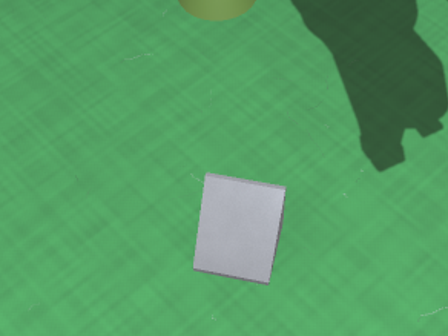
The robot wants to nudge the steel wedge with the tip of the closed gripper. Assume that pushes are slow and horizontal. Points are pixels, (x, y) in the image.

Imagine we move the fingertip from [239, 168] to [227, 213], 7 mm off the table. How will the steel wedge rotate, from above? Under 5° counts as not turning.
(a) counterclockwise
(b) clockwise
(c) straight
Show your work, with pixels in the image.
In the image, it goes mostly down.
The center of mass is at [240, 226]. Projected to the push's height, it's at [240, 231].
The push's line passes left of the center of mass.
Pushing down, left of the center of mass, turns it counterclockwise.
Answer: a
